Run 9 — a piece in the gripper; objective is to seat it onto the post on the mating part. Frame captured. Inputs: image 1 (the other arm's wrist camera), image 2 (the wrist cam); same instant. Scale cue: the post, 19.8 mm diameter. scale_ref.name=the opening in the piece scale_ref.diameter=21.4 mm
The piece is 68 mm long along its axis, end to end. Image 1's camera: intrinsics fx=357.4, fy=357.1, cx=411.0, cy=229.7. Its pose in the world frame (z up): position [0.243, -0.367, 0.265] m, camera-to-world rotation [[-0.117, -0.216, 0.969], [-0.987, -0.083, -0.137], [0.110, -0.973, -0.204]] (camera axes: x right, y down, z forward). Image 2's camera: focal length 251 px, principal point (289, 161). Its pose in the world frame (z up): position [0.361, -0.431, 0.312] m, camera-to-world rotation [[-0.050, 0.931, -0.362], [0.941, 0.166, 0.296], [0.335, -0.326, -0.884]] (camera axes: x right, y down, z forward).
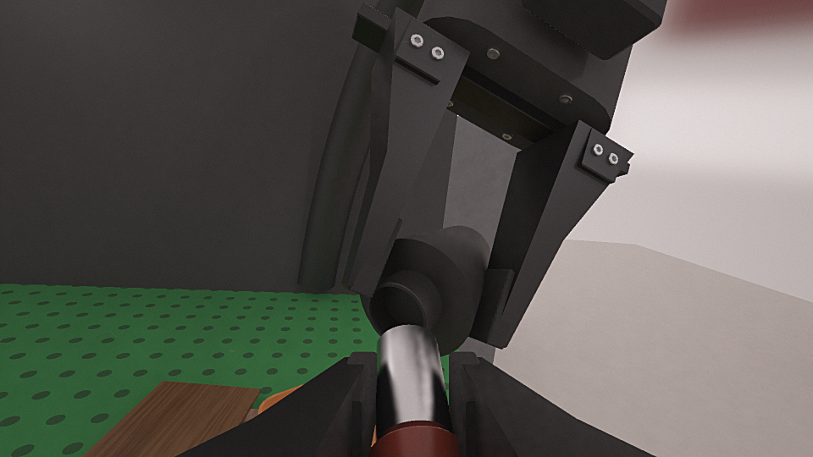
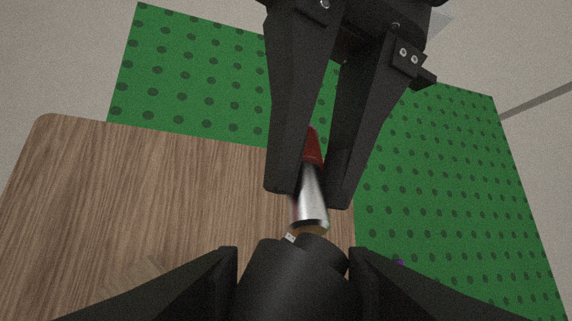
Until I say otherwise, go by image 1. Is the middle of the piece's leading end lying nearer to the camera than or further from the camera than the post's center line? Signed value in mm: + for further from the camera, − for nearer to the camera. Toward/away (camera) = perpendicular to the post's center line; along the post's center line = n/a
-3.7
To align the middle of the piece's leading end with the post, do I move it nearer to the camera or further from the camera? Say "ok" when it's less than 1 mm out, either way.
further
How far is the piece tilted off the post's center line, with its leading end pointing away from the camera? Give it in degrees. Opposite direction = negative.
-16
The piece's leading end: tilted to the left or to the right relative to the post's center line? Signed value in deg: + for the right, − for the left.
-31
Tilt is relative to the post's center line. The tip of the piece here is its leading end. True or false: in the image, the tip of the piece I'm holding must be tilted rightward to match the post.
True
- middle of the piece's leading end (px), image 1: (395, 315)
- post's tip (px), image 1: (406, 342)
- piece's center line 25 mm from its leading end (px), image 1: (425, 287)
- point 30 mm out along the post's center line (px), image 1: (401, 283)
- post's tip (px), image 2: (309, 232)
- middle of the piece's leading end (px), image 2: (322, 250)
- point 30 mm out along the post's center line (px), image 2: (317, 309)
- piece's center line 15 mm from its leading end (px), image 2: (305, 283)
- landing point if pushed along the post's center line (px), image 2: (319, 230)
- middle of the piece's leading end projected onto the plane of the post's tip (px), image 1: (396, 335)
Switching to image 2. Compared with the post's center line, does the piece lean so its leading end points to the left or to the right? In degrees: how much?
33 degrees right
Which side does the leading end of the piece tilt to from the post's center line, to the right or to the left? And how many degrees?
33 degrees right
